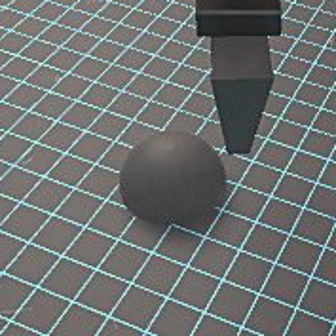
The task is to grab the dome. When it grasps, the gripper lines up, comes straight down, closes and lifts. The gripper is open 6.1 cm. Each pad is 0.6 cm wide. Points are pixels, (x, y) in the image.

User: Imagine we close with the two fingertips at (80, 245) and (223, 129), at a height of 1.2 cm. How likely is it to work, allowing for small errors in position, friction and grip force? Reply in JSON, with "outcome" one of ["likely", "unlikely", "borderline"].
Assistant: {"outcome": "borderline"}
